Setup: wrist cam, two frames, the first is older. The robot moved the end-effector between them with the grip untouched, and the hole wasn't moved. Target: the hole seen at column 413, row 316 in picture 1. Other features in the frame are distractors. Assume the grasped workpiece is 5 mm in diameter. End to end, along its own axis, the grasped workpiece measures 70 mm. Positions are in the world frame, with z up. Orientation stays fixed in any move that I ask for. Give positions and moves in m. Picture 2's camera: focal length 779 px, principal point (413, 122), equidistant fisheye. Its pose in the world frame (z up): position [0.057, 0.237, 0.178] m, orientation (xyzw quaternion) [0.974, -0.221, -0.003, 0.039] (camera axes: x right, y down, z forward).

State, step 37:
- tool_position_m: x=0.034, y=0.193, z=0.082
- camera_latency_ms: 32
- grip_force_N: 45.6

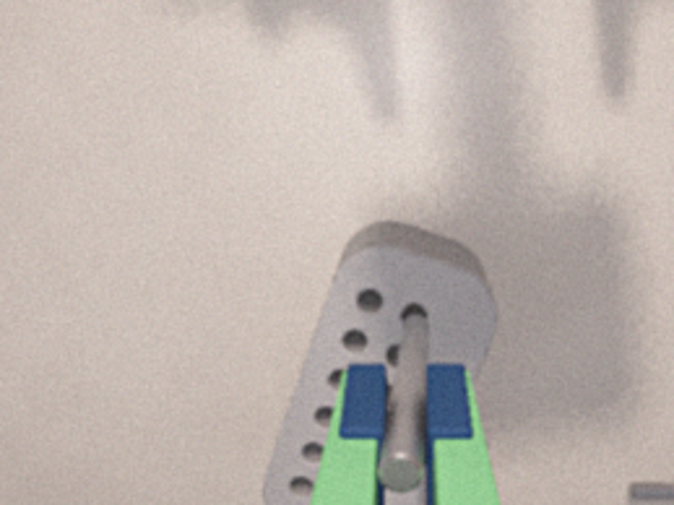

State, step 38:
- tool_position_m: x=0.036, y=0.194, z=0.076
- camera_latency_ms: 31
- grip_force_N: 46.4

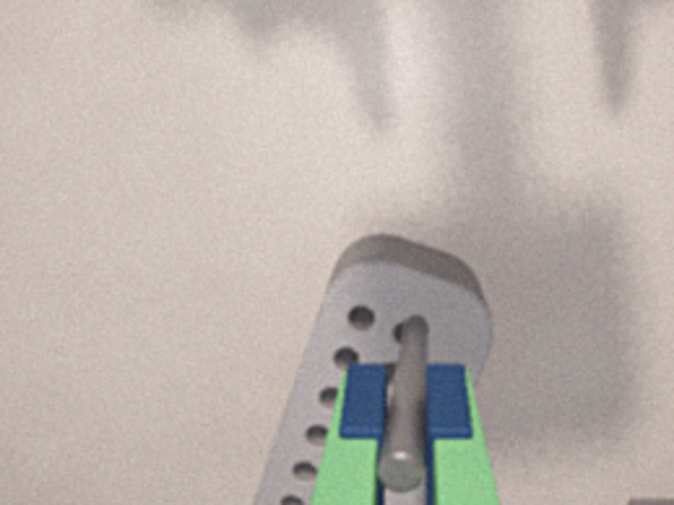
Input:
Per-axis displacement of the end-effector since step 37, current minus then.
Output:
x=0.002, y=0.001, z=-0.006

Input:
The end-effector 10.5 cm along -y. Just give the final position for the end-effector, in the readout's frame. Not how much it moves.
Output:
x=0.036, y=0.089, z=0.076
